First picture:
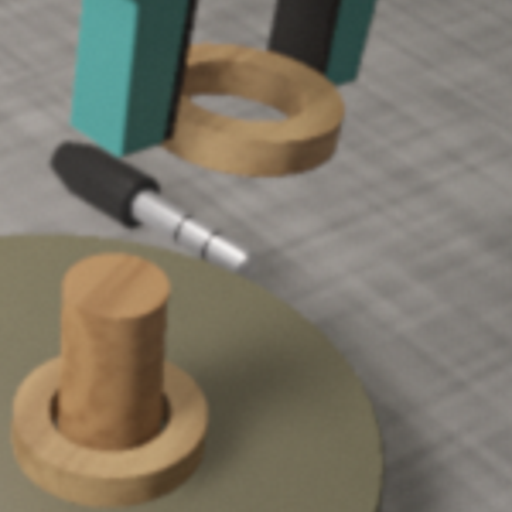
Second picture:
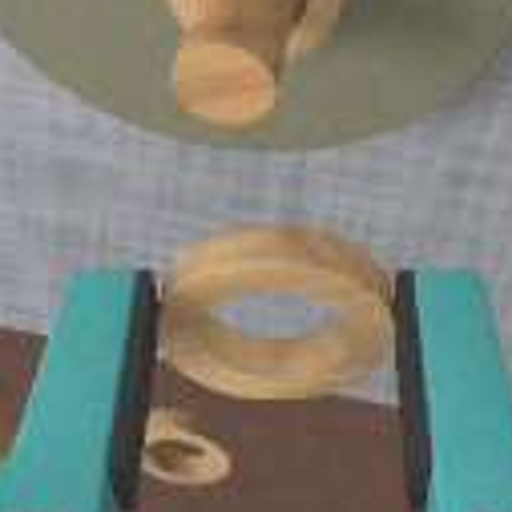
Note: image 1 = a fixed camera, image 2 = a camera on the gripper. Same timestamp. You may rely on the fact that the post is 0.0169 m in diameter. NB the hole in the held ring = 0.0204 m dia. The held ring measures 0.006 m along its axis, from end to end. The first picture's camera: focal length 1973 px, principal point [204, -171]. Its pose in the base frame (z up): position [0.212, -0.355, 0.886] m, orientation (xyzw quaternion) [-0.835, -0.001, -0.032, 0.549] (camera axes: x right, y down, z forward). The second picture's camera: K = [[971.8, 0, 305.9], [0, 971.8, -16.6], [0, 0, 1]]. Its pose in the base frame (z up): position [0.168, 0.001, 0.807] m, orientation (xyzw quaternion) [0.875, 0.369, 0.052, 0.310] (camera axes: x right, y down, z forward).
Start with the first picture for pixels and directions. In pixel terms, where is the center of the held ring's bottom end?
[235, 126]
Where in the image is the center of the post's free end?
[116, 285]
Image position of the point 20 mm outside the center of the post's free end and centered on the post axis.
[120, 179]
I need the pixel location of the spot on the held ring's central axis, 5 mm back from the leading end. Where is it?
[241, 97]
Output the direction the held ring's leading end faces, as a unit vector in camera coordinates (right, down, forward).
[-0.17, 0.93, 0.31]
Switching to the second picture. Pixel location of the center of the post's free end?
[223, 85]
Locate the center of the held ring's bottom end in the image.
[277, 295]
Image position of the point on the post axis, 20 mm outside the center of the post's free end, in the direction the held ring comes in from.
[194, 178]
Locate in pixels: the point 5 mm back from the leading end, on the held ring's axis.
[276, 327]
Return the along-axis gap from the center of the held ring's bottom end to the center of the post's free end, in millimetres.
29.7 mm
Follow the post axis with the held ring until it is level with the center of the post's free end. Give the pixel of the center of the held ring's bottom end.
[306, 144]
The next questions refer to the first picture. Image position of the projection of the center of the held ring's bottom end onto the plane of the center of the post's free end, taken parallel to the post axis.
[224, 284]
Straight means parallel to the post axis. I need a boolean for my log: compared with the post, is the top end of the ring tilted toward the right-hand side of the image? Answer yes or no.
yes
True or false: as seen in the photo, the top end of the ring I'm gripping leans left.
False
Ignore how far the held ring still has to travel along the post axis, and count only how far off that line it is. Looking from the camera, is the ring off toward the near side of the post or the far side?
Far side
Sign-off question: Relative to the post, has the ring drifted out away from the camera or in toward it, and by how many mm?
Out away from the camera, 1.8 mm
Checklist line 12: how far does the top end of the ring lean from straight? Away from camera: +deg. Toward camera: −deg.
5°
